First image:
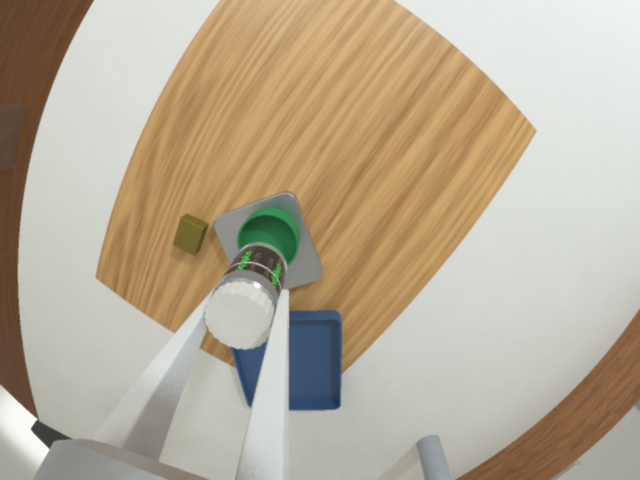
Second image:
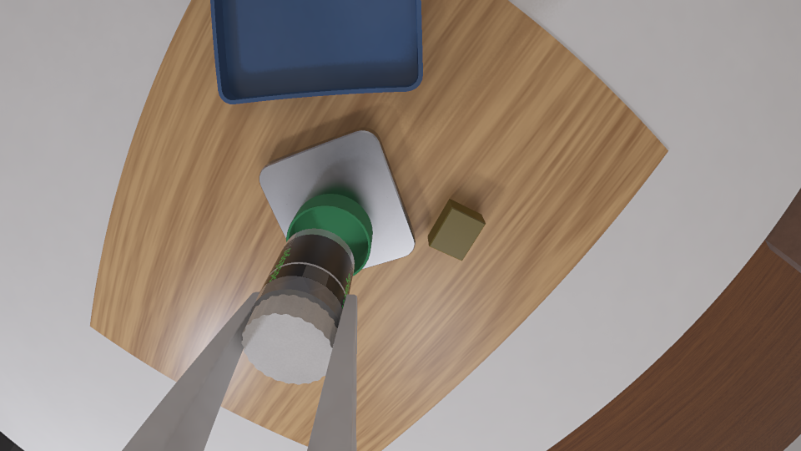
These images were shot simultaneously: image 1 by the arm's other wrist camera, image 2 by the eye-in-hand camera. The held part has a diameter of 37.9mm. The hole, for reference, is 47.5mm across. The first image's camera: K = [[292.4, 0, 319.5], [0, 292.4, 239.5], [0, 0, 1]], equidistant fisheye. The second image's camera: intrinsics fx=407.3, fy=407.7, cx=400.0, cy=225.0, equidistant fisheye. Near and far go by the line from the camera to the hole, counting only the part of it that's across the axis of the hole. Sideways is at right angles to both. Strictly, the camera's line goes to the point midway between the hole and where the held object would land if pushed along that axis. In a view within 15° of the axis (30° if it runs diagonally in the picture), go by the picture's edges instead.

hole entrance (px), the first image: (267, 243)
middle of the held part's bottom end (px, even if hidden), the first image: (261, 265)
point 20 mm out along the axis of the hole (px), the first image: (262, 253)
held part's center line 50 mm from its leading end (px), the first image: (245, 302)
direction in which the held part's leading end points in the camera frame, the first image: [0.00, -0.34, 0.94]
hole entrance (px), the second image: (327, 245)
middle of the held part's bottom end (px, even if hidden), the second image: (318, 260)
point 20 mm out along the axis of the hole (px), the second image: (322, 262)
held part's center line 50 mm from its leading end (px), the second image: (297, 319)
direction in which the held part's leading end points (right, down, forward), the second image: [0.00, -0.42, 0.91]
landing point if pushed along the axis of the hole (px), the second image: (327, 235)
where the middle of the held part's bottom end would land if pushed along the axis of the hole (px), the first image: (267, 250)
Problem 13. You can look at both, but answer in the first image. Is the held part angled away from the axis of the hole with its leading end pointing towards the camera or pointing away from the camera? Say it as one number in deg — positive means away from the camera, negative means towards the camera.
0
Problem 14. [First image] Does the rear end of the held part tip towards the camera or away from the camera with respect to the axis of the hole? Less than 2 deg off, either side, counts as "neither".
neither
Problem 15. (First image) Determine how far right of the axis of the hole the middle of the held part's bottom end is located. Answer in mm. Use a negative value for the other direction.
3
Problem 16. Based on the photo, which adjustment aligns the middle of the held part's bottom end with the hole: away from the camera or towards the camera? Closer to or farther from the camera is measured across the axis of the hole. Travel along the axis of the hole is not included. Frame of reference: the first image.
towards
